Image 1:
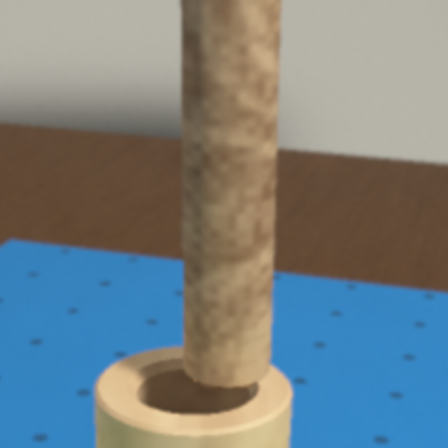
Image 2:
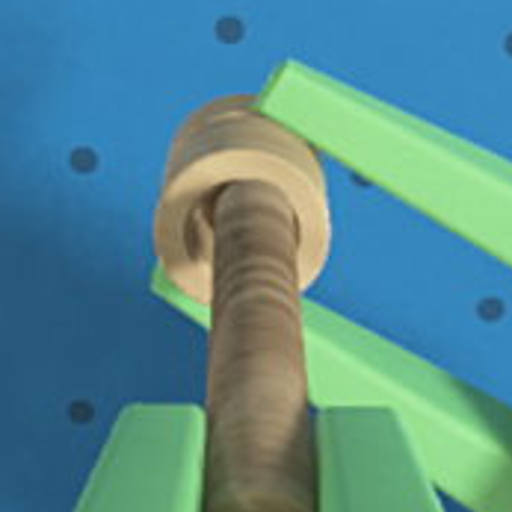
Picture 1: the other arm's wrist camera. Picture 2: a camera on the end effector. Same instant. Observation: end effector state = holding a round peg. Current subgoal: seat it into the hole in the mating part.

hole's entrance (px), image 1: (193, 384)
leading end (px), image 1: (227, 374)
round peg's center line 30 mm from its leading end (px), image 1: (230, 78)
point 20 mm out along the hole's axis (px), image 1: (196, 194)
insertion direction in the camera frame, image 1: [-0.03, 0.91, 0.41]
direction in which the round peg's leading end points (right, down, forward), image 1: [-0.01, 0.90, 0.43]
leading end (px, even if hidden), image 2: (253, 211)
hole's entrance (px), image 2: (241, 234)
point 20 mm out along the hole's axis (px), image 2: (238, 303)
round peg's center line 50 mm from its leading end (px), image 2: (258, 436)
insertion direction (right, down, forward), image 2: [0.00, -0.33, 0.94]
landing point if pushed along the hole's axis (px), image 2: (253, 208)
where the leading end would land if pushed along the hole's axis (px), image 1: (226, 383)
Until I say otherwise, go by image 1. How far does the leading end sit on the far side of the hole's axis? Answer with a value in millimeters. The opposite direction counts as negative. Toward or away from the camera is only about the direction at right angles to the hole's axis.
0
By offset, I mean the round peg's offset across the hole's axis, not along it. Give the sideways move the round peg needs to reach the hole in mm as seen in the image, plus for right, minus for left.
-3 mm
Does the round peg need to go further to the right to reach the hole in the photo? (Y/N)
N
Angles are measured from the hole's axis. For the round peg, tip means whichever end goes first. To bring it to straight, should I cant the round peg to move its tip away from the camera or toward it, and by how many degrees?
Tip toward the camera, 2°
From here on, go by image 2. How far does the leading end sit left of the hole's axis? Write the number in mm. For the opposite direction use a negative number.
-1
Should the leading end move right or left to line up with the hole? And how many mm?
left, 1 mm
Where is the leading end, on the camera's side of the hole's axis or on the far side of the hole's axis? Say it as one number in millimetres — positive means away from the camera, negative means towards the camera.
-3
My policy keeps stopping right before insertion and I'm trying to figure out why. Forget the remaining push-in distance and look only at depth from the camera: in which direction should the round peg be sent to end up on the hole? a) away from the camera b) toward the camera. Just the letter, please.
a
